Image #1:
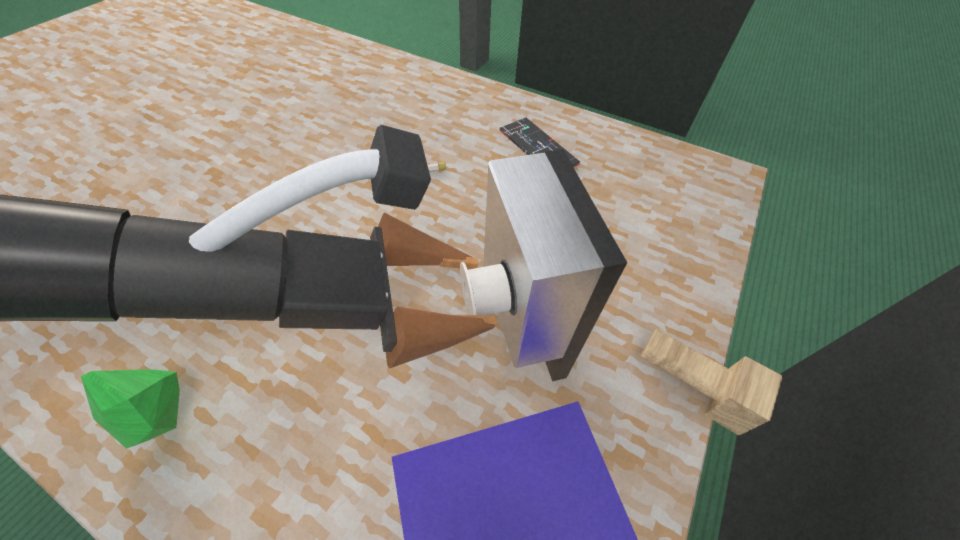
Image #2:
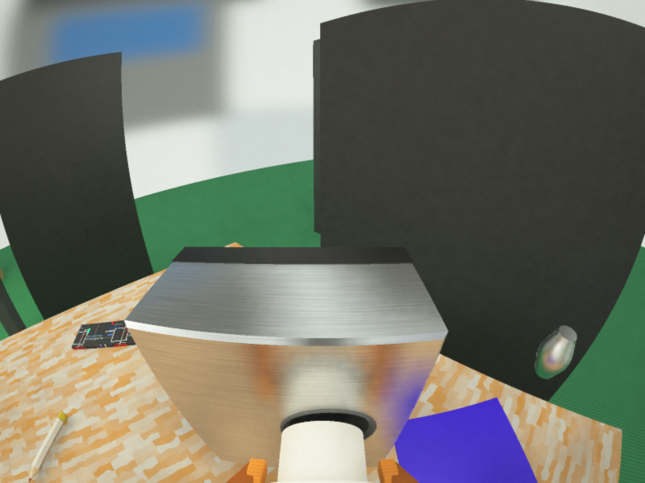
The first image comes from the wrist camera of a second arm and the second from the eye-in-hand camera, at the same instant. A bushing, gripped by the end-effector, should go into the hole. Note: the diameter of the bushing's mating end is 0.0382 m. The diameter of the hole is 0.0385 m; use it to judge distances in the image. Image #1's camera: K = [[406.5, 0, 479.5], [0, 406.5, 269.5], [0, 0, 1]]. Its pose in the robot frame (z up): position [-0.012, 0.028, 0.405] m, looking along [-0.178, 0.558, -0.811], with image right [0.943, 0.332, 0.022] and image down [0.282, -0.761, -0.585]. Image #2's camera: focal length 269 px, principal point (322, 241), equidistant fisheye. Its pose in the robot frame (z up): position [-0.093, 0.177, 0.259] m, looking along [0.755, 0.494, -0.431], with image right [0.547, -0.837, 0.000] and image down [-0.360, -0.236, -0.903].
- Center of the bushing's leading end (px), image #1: (504, 287)
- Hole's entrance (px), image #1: (507, 287)
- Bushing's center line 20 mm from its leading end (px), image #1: (480, 291)
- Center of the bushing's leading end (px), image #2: (322, 437)
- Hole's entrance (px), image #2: (328, 432)
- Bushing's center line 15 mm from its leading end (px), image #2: (322, 465)
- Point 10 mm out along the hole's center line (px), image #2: (328, 450)
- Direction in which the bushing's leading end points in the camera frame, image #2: [0.00, -0.43, 0.90]
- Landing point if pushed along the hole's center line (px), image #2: (322, 434)
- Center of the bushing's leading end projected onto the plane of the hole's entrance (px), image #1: (506, 286)

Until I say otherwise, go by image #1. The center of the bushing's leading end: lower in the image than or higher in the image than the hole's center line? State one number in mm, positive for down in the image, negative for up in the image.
-0.8

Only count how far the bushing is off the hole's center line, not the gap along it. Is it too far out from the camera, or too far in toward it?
Too far out from the camera, 3.9 mm.

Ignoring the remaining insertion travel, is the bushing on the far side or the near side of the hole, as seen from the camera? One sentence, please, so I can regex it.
It is on the far side.

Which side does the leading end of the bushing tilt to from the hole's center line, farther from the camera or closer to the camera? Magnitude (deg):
0 deg
